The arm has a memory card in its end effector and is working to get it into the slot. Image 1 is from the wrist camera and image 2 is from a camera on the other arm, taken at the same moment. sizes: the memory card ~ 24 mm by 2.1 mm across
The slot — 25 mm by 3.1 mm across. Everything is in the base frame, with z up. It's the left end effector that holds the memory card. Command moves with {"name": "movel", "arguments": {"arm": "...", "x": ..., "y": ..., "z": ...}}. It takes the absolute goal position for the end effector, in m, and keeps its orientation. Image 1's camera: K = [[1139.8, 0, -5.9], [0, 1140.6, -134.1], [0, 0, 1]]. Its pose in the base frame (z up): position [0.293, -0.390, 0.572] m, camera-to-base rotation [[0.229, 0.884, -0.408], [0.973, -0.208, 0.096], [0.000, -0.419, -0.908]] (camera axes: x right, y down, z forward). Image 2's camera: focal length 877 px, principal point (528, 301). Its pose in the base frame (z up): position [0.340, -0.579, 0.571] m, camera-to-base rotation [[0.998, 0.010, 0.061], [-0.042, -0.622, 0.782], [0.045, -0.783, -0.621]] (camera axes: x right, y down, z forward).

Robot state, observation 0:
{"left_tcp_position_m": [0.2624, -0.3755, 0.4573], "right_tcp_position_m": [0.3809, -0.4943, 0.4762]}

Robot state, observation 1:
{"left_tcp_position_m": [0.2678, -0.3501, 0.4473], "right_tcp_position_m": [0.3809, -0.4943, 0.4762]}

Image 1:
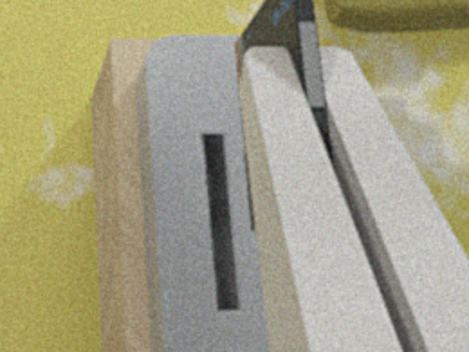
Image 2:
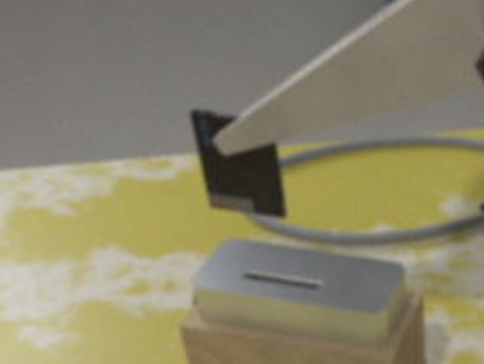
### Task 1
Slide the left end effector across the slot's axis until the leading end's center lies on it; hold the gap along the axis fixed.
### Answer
{"name": "movel", "arguments": {"arm": "left", "x": 0.2749, "y": -0.3518, "z": 0.4473}}
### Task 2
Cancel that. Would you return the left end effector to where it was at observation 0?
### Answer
{"name": "movel", "arguments": {"arm": "left", "x": 0.2624, "y": -0.3755, "z": 0.4573}}
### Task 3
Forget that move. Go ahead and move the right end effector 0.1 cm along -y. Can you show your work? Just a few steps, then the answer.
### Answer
Now at [0.3809, -0.4943, 0.4762]
Move by [0.0000, -0.0010, 0.0000]
x: 0.3809 + 0.0000 = 0.3809
y: -0.4943 - 0.0010 = -0.4953
z: 0.4762 + 0.0000 = 0.4762
Answer: {"name": "movel", "arguments": {"arm": "right", "x": 0.3809, "y": -0.4953, "z": 0.4762}}
